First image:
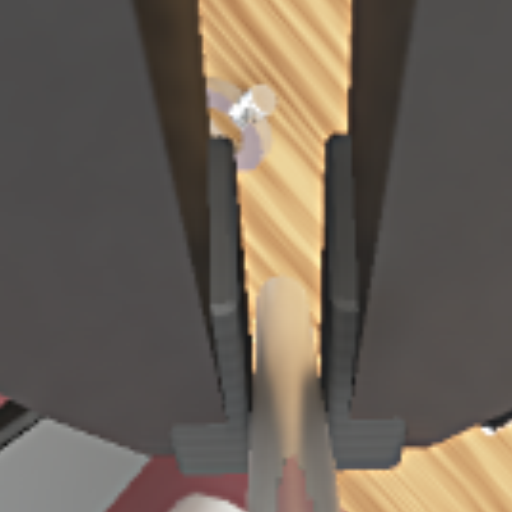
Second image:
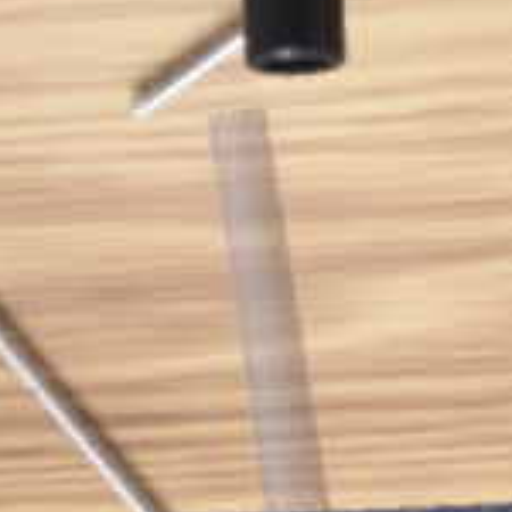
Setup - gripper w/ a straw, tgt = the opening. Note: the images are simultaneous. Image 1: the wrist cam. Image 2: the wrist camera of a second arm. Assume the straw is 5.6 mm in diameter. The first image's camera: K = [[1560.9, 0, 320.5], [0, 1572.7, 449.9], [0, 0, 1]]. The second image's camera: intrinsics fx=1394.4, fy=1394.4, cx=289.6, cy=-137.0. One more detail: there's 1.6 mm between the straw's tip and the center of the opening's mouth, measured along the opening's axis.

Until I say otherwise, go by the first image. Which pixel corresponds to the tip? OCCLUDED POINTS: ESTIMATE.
[282, 301]

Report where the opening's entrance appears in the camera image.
[158, 319]

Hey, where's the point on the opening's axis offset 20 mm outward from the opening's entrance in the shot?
[145, 386]

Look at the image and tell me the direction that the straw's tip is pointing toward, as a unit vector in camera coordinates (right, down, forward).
[-0.03, -0.25, 0.97]

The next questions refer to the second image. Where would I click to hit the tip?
[236, 113]

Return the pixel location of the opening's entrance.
[295, 66]

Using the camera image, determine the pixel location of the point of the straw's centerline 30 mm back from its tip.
[289, 452]

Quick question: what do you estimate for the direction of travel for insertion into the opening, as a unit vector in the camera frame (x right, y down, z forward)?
[-0.03, -0.94, 0.35]

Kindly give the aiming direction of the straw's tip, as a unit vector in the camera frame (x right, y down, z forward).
[-0.17, -0.95, 0.26]

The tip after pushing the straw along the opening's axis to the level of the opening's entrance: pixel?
[236, 97]

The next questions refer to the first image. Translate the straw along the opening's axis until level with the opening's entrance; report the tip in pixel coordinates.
[282, 297]

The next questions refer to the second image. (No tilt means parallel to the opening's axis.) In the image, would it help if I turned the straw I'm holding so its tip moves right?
Yes

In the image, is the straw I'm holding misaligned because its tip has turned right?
No

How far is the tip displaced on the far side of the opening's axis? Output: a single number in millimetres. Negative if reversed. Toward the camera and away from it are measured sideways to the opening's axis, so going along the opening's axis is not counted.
12.9

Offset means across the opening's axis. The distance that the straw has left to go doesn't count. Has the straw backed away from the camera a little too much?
Yes

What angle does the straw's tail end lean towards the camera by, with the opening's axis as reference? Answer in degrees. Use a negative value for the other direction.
-5

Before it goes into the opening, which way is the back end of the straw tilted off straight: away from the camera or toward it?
The back end is tilted 5° away from the camera.

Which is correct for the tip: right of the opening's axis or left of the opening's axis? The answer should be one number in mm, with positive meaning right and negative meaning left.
-5.4

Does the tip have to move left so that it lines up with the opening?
No
